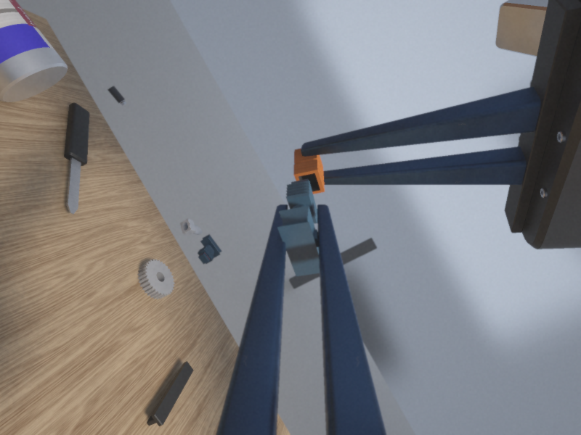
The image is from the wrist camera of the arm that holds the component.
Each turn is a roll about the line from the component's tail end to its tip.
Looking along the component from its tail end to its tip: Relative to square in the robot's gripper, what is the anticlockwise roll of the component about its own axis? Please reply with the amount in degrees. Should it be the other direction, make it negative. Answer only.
12.8
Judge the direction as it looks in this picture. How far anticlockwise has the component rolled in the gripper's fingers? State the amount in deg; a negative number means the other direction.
12.8
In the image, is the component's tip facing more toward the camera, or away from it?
Away
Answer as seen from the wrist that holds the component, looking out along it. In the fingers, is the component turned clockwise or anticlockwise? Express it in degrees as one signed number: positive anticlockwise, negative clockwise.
12.8
